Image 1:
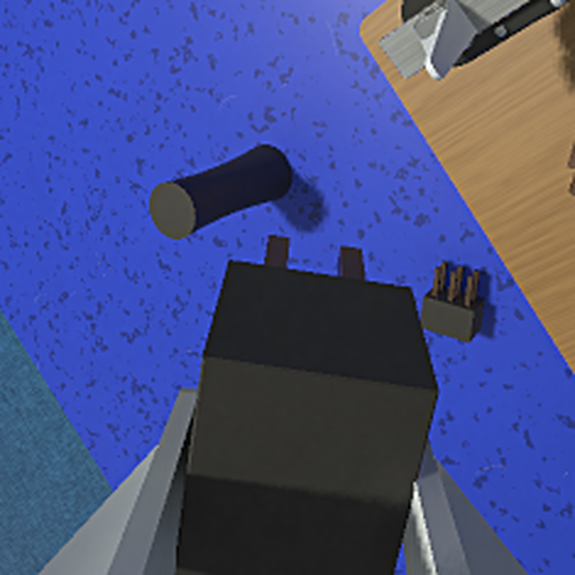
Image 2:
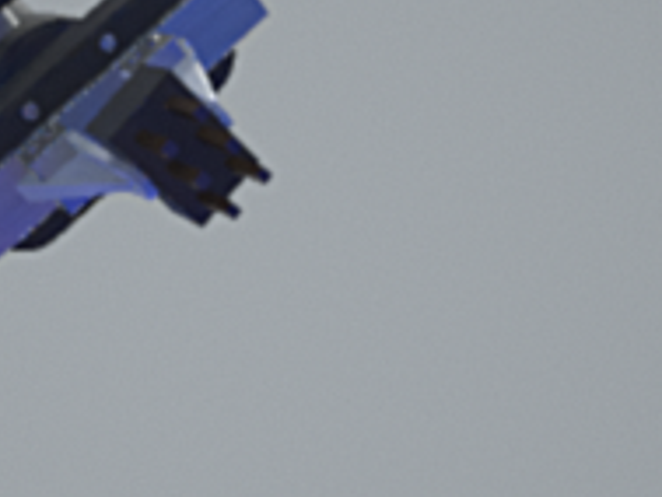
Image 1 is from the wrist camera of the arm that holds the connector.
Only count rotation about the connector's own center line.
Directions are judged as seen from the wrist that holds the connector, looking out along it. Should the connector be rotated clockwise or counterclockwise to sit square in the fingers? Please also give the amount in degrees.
Counterclockwise, 7 deg
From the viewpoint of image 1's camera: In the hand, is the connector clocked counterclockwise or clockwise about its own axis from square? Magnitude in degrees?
Clockwise, 7 deg
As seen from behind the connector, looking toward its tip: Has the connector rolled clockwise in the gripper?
Yes
